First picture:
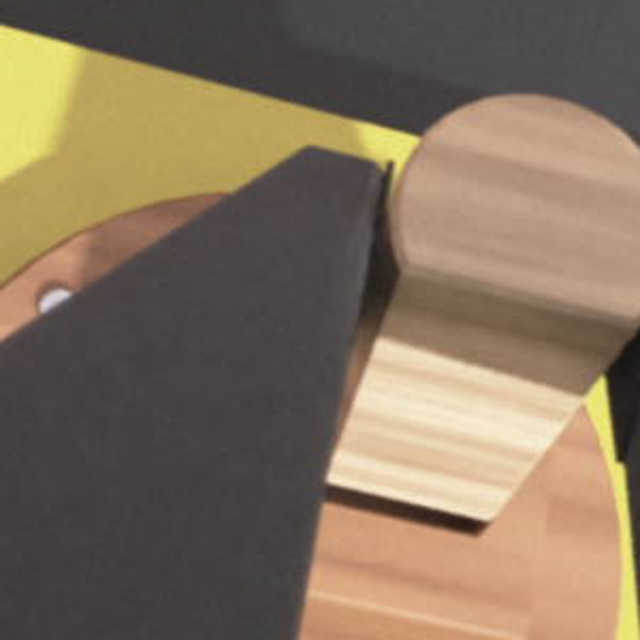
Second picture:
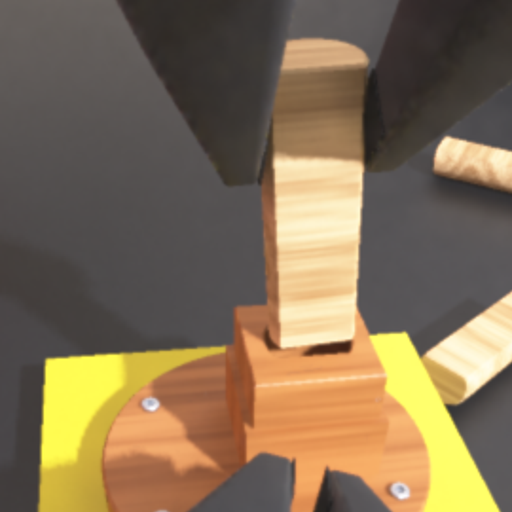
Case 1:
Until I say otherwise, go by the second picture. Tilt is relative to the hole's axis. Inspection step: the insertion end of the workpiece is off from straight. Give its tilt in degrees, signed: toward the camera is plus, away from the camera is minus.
-2°
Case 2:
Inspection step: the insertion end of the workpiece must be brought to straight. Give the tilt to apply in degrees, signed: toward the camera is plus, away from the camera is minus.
2°
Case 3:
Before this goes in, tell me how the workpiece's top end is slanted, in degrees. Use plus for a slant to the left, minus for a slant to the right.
+5°
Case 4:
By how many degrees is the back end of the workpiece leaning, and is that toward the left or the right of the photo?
5°, toward the left.
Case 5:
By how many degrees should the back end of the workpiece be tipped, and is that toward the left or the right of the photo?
5°, toward the right.
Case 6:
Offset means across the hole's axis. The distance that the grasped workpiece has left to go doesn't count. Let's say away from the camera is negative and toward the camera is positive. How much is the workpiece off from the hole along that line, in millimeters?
-0.9 mm
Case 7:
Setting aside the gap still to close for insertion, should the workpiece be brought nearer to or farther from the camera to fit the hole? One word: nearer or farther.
nearer
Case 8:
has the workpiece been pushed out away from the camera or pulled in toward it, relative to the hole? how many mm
pushed out away from the camera, 0.9 mm
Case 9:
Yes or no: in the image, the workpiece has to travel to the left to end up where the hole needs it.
Yes
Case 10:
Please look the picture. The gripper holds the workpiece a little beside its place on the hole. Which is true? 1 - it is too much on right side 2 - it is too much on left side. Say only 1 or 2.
1
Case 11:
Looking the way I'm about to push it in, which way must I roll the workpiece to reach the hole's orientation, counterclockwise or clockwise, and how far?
Counterclockwise, 2°.
